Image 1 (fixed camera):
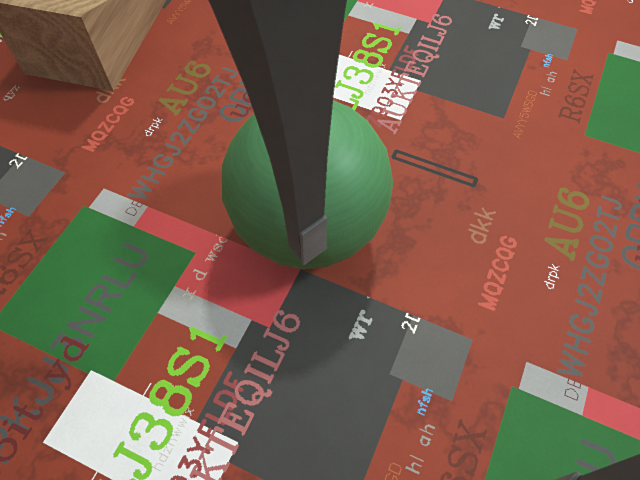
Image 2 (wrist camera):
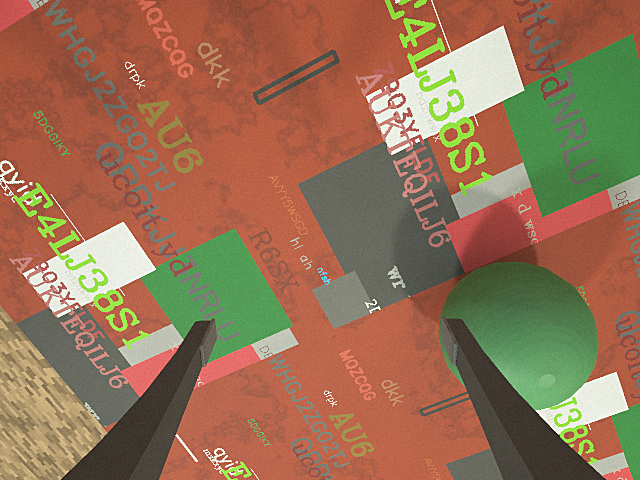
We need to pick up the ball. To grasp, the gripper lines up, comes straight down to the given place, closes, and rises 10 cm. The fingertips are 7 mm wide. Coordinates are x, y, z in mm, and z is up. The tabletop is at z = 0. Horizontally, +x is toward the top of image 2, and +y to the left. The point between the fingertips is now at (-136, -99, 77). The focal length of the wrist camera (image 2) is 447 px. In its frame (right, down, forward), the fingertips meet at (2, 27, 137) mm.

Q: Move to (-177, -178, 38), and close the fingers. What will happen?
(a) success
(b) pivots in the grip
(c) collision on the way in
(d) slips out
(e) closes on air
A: a

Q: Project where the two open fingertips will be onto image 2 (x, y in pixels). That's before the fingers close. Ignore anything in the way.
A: (432, 363) and (598, 362)
